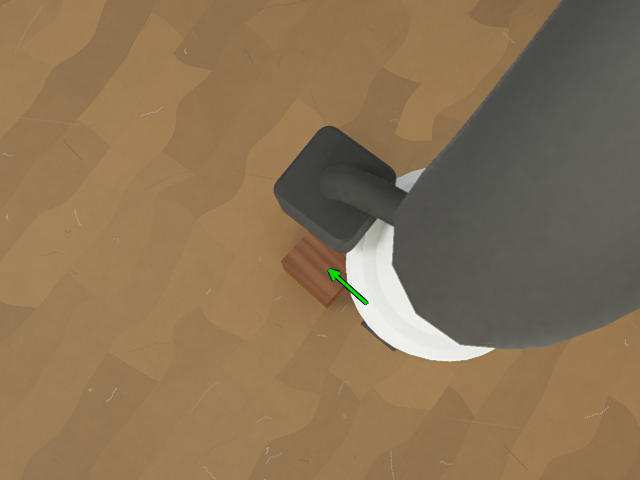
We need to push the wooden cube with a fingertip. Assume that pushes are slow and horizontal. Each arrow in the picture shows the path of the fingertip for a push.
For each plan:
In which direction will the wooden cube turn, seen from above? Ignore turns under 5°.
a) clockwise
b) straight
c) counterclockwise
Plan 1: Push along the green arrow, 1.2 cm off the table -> b
